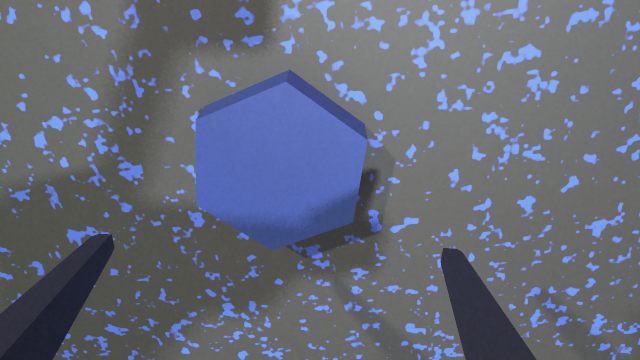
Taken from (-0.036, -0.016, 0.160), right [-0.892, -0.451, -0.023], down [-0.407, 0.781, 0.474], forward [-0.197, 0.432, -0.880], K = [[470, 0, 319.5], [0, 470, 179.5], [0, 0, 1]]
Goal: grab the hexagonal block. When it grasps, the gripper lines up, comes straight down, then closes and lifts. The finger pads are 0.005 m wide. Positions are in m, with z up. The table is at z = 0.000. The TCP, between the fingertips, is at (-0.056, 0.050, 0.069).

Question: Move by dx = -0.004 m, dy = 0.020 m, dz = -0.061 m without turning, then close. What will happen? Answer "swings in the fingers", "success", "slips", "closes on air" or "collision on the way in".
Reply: success

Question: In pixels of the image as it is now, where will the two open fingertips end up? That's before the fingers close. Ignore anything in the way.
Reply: (177, 187) and (388, 196)

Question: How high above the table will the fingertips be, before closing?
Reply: 0.008 m

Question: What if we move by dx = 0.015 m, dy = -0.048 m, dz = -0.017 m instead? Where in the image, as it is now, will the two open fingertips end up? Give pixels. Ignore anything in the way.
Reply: (134, 13) and (490, 27)

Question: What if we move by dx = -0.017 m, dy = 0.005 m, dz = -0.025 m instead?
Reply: (198, 225) and (462, 235)

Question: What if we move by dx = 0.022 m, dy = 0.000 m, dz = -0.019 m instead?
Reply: (62, 167) and (357, 179)
